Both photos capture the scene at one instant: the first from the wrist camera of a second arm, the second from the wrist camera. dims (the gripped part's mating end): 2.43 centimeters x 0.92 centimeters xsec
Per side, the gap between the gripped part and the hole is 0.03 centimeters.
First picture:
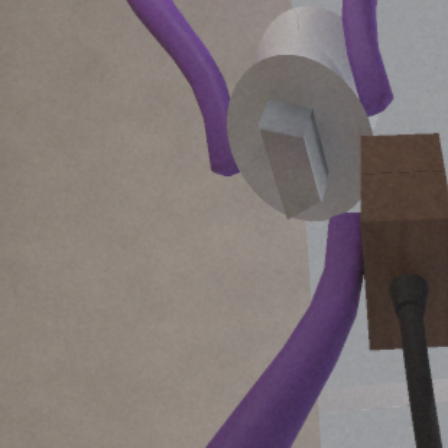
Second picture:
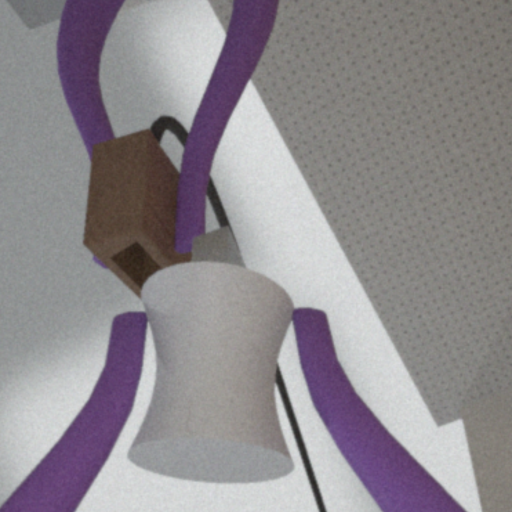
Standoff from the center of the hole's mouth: 3.5 mm
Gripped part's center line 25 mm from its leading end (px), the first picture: (307, 124)
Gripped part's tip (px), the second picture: (221, 252)
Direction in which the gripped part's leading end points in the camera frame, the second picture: [0.03, -0.92, 0.38]
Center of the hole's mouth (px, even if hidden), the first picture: (401, 197)
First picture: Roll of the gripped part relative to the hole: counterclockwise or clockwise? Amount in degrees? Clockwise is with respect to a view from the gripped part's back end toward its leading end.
8 degrees clockwise
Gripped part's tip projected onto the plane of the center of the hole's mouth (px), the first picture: (291, 181)
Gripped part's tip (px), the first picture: (293, 173)
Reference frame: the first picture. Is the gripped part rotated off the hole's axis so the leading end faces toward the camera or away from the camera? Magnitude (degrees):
2 degrees toward
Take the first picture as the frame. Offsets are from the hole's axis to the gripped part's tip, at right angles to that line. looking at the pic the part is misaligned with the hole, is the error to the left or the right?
to the left
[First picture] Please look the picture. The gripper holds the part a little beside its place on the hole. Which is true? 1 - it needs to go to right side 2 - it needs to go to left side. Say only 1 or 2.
1
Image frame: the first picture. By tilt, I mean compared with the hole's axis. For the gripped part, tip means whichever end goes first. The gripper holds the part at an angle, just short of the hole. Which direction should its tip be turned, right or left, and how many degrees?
Right, 4 degrees
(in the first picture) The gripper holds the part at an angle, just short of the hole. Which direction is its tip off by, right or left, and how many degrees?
Left, 4 degrees
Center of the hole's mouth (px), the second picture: (143, 270)
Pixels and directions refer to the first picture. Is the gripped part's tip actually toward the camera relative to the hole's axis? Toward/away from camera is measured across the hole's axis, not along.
Yes
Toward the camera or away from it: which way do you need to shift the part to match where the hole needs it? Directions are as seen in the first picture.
Away
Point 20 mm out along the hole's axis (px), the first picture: (398, 151)
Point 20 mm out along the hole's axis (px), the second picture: (139, 341)
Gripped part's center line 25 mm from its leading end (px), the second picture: (217, 351)
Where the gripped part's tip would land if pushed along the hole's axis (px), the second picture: (221, 240)
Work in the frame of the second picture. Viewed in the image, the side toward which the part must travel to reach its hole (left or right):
Left
